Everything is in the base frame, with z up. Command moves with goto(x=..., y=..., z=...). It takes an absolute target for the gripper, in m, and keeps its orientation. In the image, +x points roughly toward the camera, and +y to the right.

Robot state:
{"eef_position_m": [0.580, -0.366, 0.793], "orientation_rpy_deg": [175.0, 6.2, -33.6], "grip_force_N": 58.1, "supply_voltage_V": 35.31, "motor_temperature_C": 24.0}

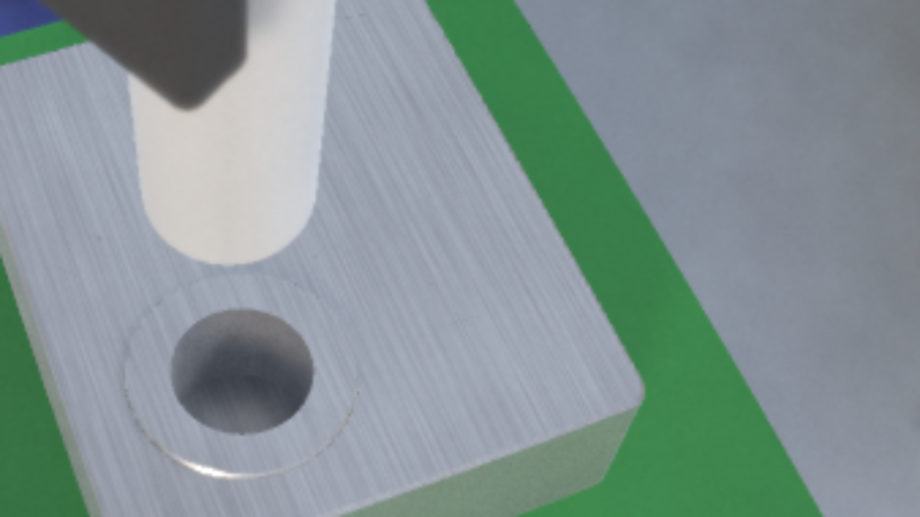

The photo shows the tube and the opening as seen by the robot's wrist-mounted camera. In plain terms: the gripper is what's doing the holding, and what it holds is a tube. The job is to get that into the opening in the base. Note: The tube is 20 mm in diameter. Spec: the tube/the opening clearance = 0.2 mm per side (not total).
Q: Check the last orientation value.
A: [175.0, 6.2, -33.6]
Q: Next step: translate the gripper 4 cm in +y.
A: goto(x=0.580, y=-0.326, z=0.793)
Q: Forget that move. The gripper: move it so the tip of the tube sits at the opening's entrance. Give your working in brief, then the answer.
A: Now at [0.580, -0.366, 0.793]
Move by [-0.003, 0.002, -0.049]
x: 0.580 - 0.003 = 0.577
y: -0.366 + 0.002 = -0.364
z: 0.793 - 0.049 = 0.744
So: goto(x=0.577, y=-0.364, z=0.744)
